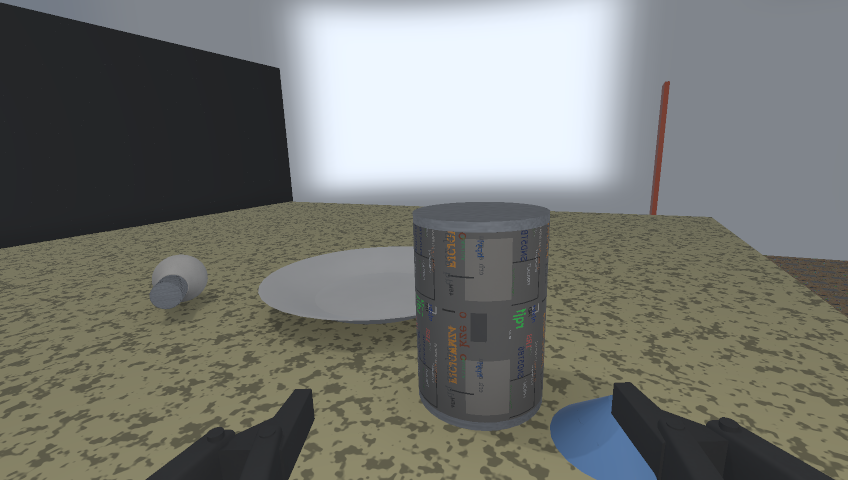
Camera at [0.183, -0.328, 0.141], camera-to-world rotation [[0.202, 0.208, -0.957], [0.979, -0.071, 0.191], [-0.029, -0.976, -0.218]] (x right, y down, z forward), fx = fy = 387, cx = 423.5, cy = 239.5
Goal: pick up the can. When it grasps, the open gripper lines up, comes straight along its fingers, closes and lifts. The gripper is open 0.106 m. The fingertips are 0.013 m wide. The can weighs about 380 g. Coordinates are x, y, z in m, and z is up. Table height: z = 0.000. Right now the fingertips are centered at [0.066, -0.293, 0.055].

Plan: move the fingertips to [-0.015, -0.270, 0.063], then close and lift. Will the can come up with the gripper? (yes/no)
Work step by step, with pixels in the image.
Open fingertips: [363, 296] and [552, 292]
Their height above the table: 0.063 m
Way in: clear.
The fingers overlap it by 0.032 m from their tips.
Width at the pads: 0.072 m
Once gripped, the pads press on it about 10° from head-on.
Weight: about 380 g
Center of mass: [479, 304]
The pads can hold that.
Answer: yes

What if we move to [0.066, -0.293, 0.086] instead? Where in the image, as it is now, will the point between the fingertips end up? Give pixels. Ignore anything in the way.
[461, 319]

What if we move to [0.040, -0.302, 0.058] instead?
[422, 359]
